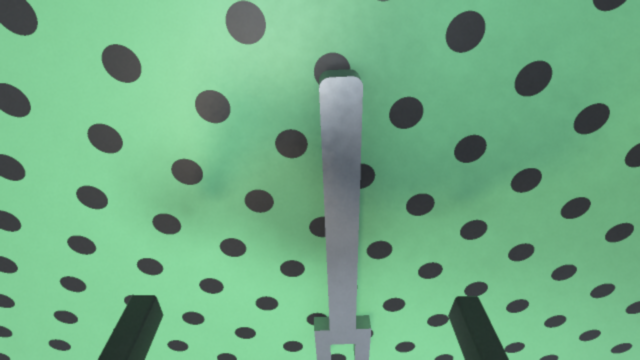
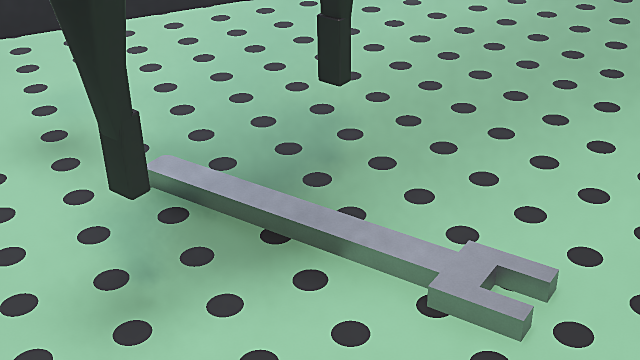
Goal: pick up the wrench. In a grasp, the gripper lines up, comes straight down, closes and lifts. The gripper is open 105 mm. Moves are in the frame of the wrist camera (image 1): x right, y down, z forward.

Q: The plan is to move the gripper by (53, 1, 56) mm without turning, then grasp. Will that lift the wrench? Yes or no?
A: Yes

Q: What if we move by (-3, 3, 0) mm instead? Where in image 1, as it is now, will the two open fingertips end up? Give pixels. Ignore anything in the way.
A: (151, 313) and (441, 314)

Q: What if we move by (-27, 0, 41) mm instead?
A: (144, 273) and (362, 274)

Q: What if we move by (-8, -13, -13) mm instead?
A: (117, 280) and (441, 282)
